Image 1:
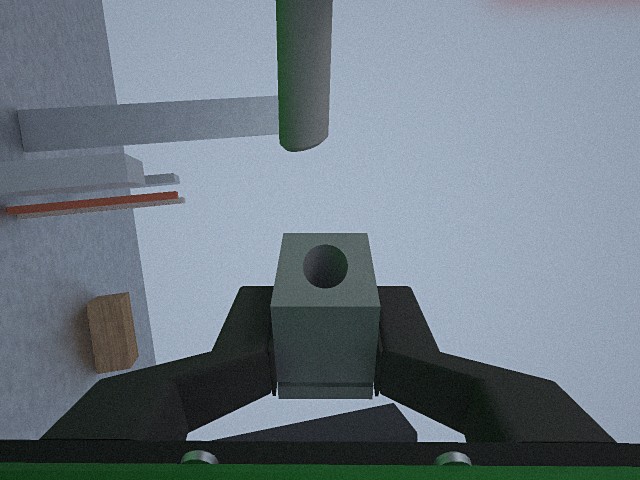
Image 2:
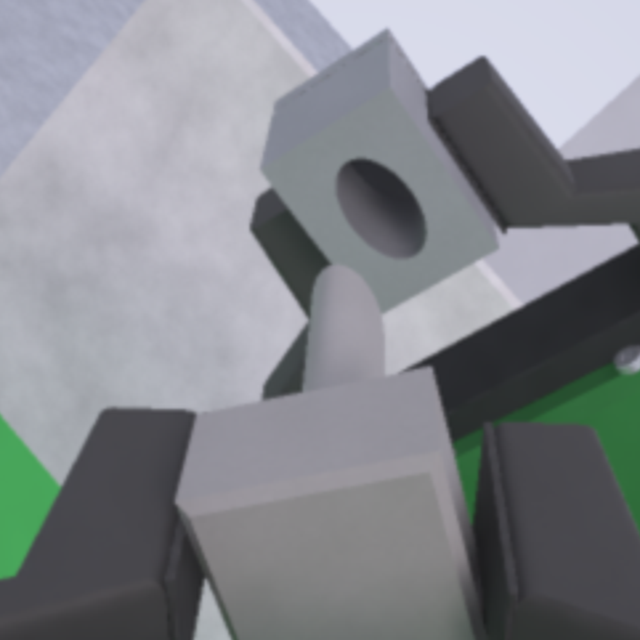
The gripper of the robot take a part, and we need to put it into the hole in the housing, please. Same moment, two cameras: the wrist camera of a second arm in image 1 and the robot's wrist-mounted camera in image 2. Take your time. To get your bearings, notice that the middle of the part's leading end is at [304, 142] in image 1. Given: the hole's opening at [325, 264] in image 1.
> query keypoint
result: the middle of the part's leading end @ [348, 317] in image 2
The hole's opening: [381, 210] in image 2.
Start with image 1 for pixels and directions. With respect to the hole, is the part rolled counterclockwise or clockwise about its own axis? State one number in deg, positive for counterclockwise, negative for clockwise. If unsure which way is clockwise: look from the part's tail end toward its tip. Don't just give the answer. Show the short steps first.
Across its tip, its midline runs from [290, 140] to [319, 144]
Matched to the hole, that would run from [289, 142] to [320, 143]
So it's rolled about 20° clockwise
Final answer: -20

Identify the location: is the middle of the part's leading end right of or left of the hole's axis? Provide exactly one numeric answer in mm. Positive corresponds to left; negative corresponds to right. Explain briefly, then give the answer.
Tip at [304, 142], hole at [325, 264]
Gap along the axis ≈ 27.1 mm
Pushed straight in, it lands at [307, 261]
Its miss has a component of 17.3 px left
Scale that way ≈ 4.48 px/mm
Offset = 17.3 / 4.48 = 3.9 mm
Final answer: 3.9

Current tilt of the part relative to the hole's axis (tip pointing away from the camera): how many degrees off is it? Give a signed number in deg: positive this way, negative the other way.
-2

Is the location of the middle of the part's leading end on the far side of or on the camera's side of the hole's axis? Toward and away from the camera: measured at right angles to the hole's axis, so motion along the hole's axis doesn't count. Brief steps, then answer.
Image 1: tip at [304, 142], hole at [325, 264]
Image 2: tip at [348, 317], hole at [381, 210]
Let g be the gap along the axis, d the offset away from image 1's camera, and s the offset to the right in image 1
s ≈ -3.9 mm
In image 1 it looks 23.2 mm out along the axis: 0.83 g + 0.56 d + 0.01 s = 23.2
In image 2 it looks 12.6 mm out along the axis: 0.43 g - 0.75 d - 0.5 s = 12.6
Solving: g = 27.1 mm, d = 1.3 mm
Final answer: far side

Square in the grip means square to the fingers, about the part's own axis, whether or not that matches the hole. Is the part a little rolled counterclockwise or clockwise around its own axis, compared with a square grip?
counterclockwise

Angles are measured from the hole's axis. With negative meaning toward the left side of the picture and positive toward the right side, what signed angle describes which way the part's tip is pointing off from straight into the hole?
-2°

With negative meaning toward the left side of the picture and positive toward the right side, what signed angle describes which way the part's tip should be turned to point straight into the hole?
+2°
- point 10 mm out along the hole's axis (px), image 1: [325, 225]
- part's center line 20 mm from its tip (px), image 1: [305, 24]
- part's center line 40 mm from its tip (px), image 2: [340, 542]
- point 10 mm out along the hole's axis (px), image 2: [382, 243]
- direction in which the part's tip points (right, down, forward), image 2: [0.02, -0.48, 0.88]
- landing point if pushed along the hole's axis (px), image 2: [352, 216]

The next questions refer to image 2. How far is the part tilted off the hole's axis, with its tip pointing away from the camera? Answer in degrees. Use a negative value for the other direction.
3

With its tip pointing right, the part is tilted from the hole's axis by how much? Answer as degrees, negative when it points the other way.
0
